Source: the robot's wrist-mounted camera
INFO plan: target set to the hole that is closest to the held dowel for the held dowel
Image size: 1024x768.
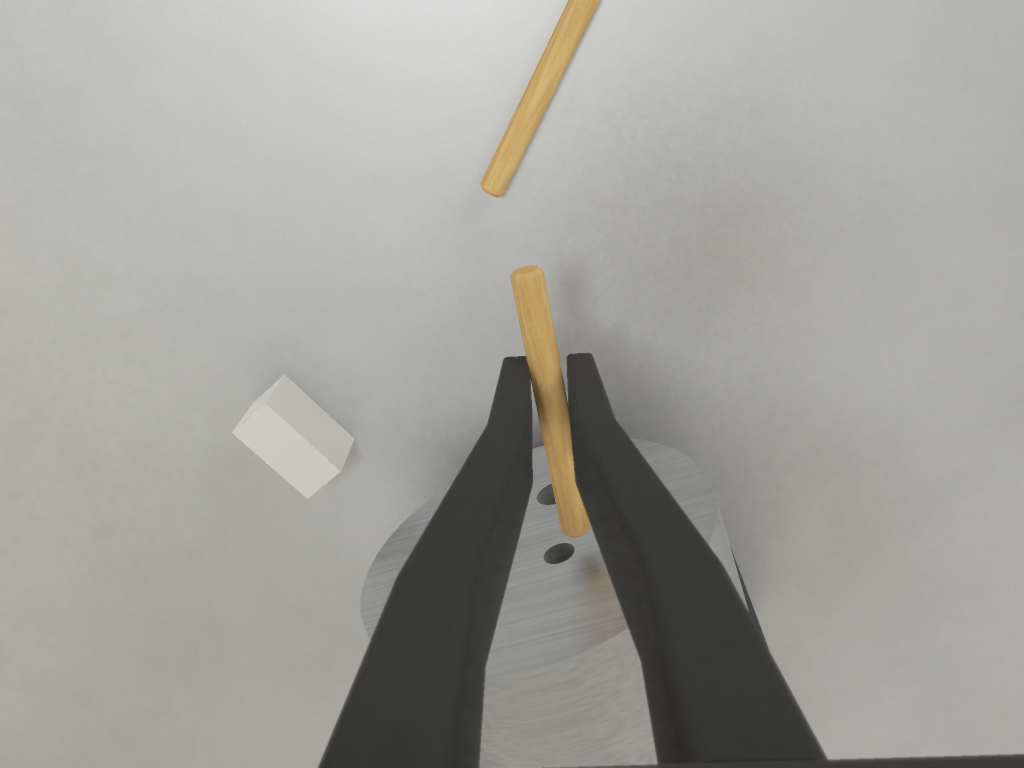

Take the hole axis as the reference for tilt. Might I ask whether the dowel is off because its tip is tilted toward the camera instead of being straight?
No
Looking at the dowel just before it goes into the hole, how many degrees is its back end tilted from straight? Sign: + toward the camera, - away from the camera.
+2°
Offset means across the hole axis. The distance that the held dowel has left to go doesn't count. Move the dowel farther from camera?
Yes
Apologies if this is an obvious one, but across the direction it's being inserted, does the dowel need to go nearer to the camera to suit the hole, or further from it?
further
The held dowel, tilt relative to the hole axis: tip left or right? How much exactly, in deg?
left, 8 degrees
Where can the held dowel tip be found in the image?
[576, 531]
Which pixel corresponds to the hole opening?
[559, 553]
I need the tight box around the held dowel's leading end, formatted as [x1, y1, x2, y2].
[565, 524, 587, 537]
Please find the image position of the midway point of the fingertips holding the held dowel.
[549, 386]
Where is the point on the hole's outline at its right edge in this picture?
[574, 547]
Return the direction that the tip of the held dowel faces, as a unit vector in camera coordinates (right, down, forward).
[0.19, 0.89, 0.41]
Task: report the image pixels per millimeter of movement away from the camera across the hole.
2.5
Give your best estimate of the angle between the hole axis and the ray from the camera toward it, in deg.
56 degrees
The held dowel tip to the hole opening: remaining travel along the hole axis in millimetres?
5 mm
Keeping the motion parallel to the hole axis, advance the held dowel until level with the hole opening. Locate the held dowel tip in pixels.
[582, 547]
